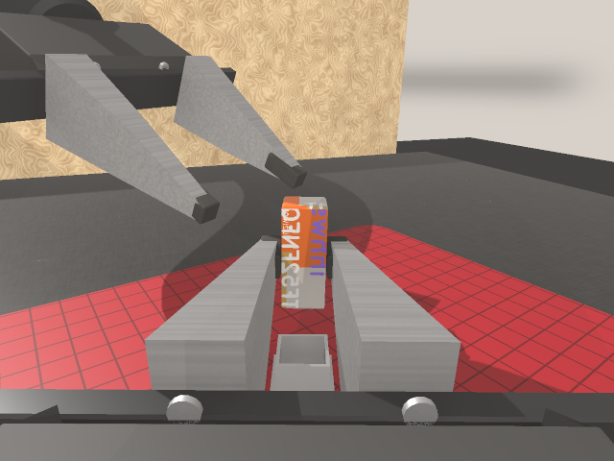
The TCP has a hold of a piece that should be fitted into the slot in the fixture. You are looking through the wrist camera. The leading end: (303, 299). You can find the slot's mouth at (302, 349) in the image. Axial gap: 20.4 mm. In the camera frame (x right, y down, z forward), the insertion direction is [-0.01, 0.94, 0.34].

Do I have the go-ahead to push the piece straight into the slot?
Yes. It's lined up and straight, so push it straight in.
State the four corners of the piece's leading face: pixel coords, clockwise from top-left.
(285, 290), (320, 291), (322, 309), (283, 308)
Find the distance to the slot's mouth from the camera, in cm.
15.7 cm
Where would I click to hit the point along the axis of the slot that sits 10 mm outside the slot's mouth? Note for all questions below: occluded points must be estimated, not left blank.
(302, 325)
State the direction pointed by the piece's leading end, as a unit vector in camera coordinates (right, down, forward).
[-0.02, 0.95, 0.31]
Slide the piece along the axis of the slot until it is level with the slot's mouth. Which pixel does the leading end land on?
(302, 348)
